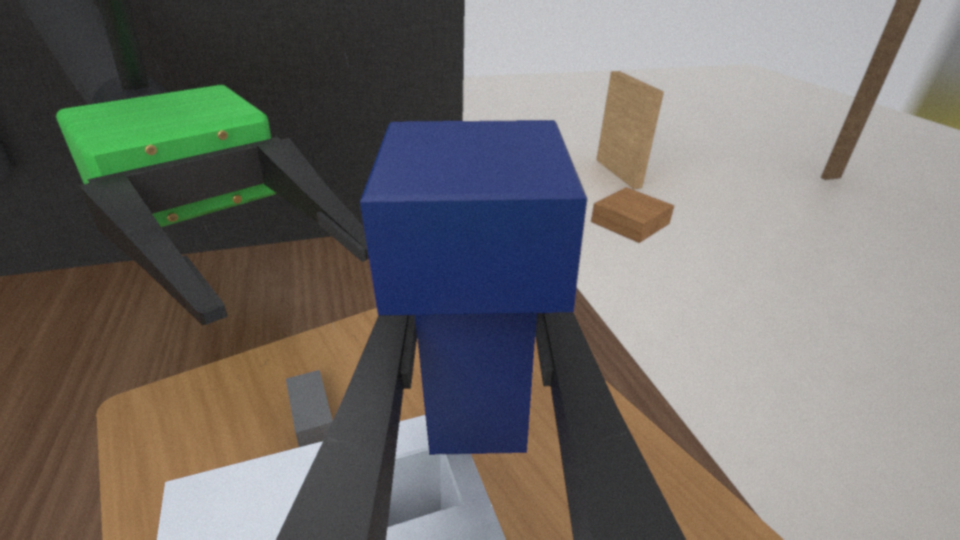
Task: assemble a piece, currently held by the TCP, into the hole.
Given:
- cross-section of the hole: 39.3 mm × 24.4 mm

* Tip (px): (477, 430)
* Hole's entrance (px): (395, 488)
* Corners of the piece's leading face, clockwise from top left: (432, 410), (522, 409), (527, 452), (429, 454)
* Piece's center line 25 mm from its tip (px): (477, 383)
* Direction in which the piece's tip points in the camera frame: [0.01, 0.82, 0.57]
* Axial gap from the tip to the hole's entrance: 8 mm
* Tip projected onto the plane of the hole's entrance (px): (477, 444)
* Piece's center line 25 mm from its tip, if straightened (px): (480, 382)
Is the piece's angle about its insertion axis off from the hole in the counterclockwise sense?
No.
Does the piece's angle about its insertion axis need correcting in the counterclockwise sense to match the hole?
Yes.
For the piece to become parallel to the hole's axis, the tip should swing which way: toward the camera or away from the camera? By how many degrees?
Toward, 1 degree
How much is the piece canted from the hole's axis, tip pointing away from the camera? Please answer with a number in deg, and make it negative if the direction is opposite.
1
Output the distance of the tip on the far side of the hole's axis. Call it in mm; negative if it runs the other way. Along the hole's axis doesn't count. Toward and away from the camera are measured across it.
17
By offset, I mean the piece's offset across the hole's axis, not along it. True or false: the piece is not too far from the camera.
False
